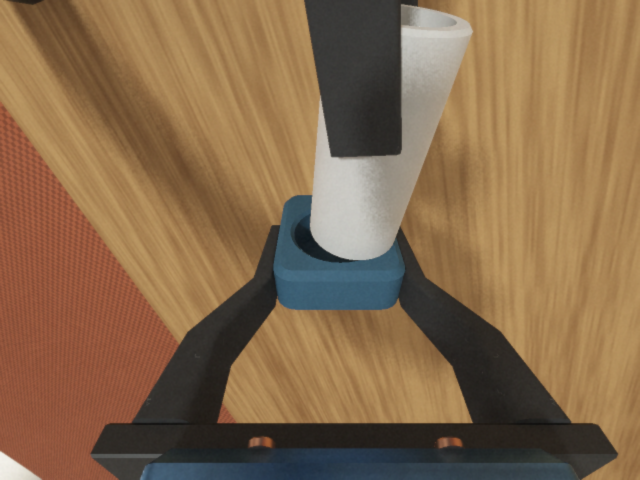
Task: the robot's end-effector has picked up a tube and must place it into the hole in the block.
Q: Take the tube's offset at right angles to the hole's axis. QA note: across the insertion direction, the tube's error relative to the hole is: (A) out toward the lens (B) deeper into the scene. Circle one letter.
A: A

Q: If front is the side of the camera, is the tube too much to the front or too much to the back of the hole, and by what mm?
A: Too much to the front, 1.1 mm.

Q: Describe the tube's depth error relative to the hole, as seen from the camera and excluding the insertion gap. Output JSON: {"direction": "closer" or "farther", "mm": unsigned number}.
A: {"direction": "closer", "mm": 1.1}

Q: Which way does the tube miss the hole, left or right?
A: right

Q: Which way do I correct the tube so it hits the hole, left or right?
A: left

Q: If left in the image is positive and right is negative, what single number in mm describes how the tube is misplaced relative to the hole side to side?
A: -5.3 mm

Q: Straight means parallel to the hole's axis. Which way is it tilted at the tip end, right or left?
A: left

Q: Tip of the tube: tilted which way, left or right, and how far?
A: 5° to the left

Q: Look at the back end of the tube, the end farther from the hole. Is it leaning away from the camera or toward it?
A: Toward it
